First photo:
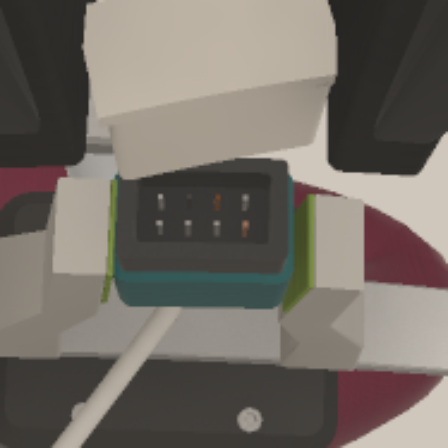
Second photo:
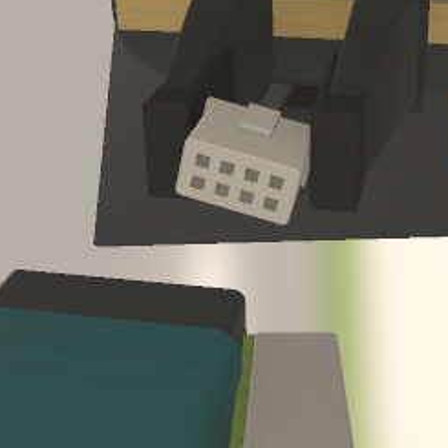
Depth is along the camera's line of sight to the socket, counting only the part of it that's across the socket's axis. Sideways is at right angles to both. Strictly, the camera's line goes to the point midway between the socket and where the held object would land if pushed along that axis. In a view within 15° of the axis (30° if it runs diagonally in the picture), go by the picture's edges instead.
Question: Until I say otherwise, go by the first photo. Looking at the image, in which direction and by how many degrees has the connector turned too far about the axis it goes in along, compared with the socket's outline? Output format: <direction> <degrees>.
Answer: counterclockwise 14
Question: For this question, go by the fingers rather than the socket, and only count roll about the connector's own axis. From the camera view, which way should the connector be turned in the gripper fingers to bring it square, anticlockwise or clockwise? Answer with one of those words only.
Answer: clockwise
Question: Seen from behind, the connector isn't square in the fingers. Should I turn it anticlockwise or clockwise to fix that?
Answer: clockwise
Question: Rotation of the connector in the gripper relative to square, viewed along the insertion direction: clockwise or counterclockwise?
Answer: Counterclockwise
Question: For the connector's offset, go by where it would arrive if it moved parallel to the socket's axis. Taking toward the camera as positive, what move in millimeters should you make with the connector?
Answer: -6.6 mm
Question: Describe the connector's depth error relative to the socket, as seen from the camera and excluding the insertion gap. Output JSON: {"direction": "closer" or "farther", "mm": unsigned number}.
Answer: {"direction": "closer", "mm": 6.6}
